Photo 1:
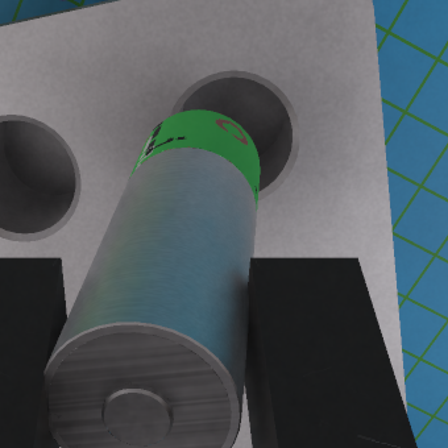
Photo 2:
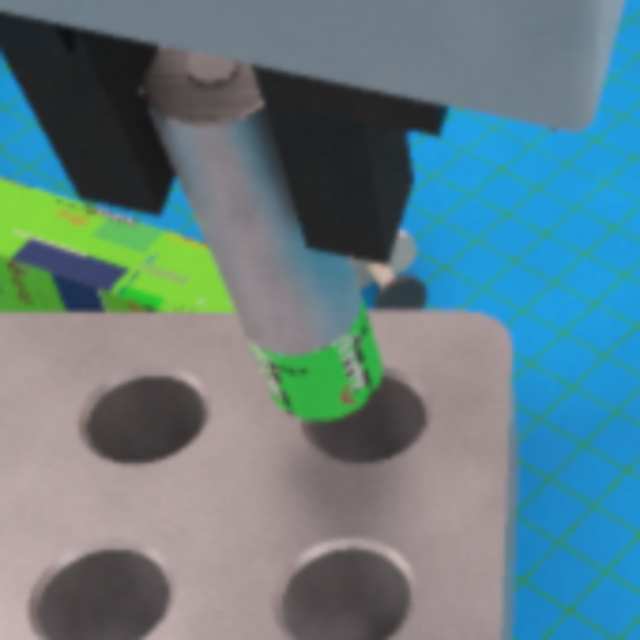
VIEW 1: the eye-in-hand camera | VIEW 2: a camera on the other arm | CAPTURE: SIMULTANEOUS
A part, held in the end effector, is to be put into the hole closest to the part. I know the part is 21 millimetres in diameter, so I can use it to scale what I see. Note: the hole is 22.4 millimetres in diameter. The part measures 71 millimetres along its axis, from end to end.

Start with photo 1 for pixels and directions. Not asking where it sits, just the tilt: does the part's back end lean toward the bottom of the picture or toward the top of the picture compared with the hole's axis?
down
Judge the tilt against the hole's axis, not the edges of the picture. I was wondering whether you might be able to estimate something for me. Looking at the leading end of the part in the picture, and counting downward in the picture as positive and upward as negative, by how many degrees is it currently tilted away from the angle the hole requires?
-7°
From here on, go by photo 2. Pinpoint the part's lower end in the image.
[325, 374]
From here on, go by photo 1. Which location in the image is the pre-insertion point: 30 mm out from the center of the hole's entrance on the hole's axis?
[229, 181]
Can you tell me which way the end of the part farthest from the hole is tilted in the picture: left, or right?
Left
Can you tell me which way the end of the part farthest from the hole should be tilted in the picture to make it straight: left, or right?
Right
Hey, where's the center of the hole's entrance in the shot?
[231, 141]
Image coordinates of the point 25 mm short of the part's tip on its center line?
[184, 229]
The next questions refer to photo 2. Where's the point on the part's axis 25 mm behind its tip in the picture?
[292, 284]
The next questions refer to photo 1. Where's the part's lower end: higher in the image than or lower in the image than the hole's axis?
lower
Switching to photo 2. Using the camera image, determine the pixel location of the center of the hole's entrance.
[366, 413]
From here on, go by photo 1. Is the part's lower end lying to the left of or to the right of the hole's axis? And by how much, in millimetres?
5 mm left
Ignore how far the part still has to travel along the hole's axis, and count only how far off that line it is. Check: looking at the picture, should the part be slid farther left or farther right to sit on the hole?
Farther right
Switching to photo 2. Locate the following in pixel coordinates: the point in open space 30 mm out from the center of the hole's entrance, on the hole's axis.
[344, 297]
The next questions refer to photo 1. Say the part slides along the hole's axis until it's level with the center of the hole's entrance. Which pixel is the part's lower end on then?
[202, 154]
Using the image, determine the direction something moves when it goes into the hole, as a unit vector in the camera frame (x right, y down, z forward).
[0.10, -0.44, 0.89]
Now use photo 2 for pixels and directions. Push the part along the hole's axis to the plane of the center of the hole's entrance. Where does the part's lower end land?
[335, 419]
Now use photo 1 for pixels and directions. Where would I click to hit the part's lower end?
[199, 169]
